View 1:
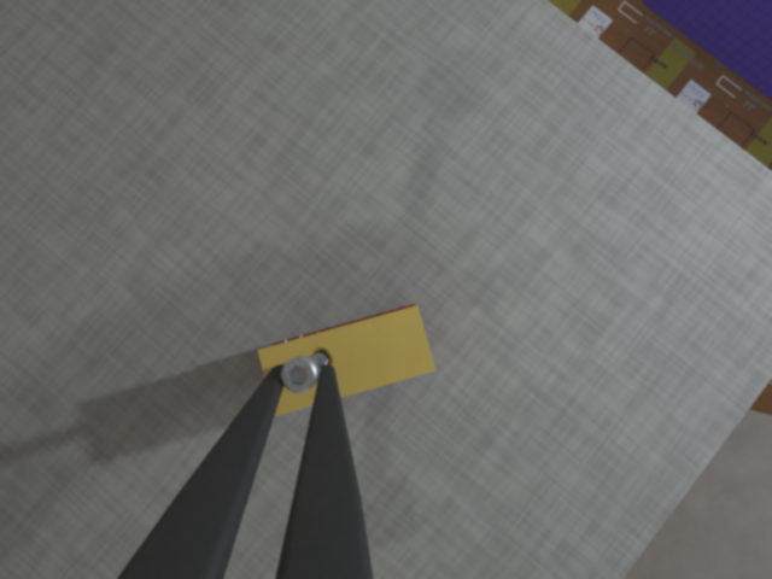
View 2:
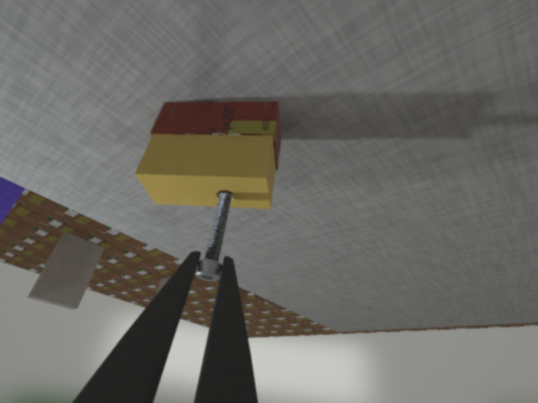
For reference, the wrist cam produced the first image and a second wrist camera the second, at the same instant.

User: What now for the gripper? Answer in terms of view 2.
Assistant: It's lined up and straight, so slide it straight in.
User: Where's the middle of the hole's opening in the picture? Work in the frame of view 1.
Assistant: [319, 360]
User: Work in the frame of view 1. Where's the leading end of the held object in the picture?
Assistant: [319, 361]
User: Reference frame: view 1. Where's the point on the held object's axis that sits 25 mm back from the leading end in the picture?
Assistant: [310, 367]
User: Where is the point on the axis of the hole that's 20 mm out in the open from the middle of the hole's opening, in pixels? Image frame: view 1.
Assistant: [312, 365]
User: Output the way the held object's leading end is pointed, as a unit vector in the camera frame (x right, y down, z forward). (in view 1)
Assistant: [0.00, 0.09, 1.00]
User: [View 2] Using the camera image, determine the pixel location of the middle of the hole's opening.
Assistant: [226, 196]
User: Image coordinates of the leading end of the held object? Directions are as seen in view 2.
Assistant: [225, 196]
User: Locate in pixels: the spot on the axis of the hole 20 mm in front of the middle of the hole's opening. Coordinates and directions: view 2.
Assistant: [219, 224]
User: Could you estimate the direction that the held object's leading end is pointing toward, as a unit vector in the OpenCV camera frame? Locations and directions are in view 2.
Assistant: [0.11, -0.82, 0.57]
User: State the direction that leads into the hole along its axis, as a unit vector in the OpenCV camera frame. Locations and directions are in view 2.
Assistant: [0.11, -0.81, 0.57]
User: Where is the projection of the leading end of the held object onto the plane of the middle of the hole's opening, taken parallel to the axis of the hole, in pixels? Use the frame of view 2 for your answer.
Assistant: [225, 195]
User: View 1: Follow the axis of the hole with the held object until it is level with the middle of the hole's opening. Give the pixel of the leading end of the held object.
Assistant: [319, 360]
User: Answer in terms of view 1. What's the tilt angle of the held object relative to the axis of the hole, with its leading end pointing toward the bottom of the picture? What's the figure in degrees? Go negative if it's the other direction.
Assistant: 0
